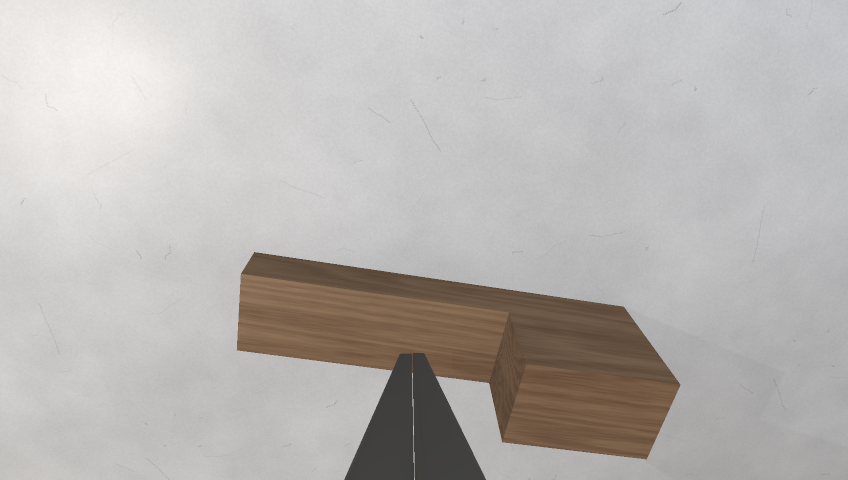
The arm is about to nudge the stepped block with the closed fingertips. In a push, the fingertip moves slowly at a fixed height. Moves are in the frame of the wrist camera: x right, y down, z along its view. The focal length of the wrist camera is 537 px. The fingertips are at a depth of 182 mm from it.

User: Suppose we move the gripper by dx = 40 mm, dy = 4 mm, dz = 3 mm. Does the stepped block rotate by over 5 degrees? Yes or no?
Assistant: No
